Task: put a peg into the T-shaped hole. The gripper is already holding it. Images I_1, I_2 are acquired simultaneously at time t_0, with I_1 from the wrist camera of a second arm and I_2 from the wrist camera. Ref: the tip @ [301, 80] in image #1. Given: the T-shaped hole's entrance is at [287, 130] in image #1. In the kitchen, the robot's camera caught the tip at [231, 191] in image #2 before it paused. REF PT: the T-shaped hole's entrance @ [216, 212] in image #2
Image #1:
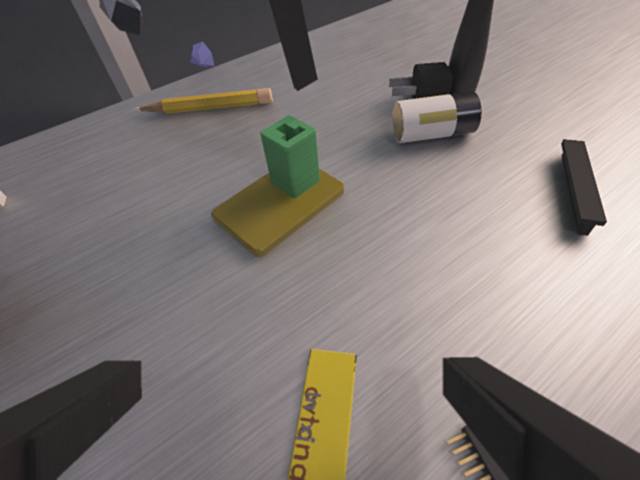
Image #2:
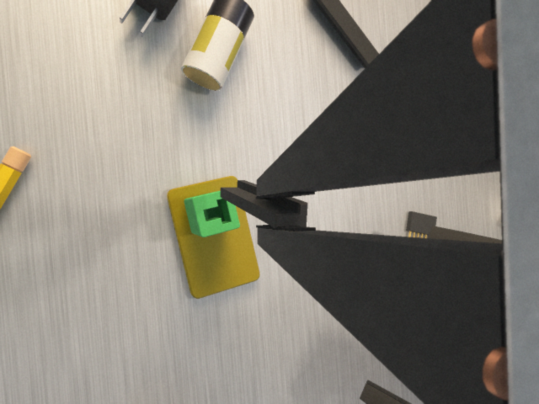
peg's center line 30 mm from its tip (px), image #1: [285, 17]
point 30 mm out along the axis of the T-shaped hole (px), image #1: [279, 74]
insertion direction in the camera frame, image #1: [0.06, 0.63, 0.77]
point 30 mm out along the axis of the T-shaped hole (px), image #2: [229, 213]
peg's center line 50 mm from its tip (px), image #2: [272, 211]
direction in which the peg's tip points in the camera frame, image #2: [-0.37, -0.16, 0.91]
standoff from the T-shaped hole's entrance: 24.4 mm
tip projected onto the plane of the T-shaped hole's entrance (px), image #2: [220, 193]
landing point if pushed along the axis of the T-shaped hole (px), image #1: [306, 125]
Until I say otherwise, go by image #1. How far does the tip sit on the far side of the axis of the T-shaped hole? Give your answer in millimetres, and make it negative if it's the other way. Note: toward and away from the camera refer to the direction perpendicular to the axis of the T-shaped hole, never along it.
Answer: 2.3
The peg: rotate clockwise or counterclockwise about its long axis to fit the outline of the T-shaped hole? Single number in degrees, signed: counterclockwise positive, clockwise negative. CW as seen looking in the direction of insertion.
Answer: 13
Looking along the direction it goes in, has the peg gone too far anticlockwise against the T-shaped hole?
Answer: No
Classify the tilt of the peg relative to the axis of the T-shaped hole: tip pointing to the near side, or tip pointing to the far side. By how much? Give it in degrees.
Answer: far side, 8°
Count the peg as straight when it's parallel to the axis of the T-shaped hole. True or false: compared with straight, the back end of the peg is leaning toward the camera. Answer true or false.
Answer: true
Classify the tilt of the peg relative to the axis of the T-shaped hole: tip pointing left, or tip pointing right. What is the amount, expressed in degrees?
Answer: right, 8°
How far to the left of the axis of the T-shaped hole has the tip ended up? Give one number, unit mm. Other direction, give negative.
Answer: -10.1
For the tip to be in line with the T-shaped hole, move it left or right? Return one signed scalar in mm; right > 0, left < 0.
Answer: -10.1
